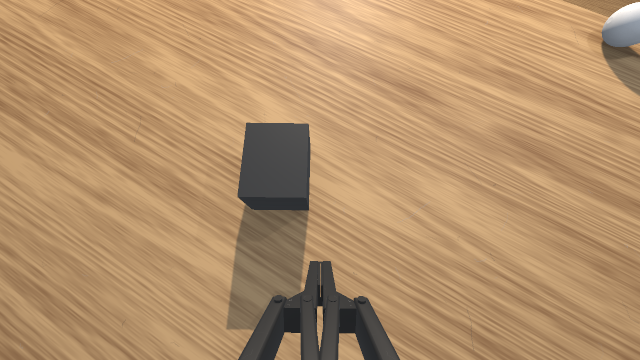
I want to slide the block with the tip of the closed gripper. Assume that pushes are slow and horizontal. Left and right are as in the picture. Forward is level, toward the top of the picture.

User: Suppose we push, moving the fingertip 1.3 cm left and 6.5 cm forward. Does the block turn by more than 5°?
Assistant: Yes.
